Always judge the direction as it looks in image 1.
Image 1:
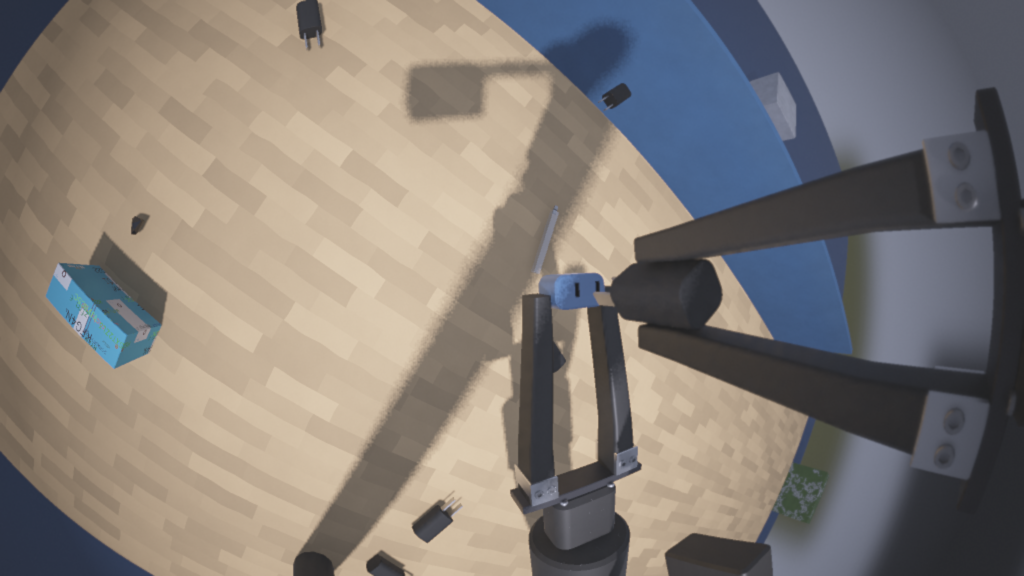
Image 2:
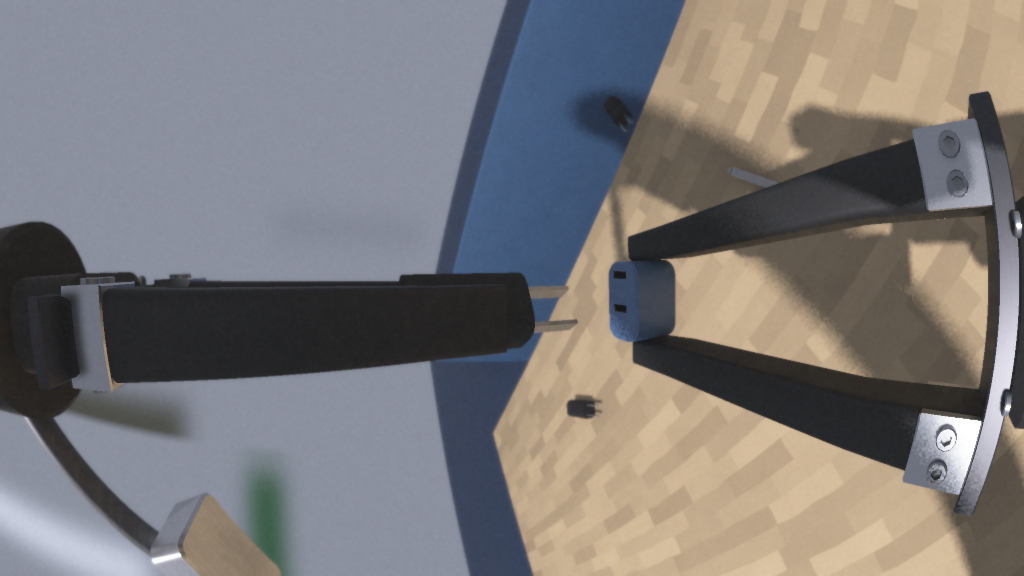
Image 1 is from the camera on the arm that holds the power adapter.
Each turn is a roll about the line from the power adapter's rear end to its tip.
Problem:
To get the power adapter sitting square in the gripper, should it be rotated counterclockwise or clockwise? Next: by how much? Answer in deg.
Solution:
30 degrees clockwise

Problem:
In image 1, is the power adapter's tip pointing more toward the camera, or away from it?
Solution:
away
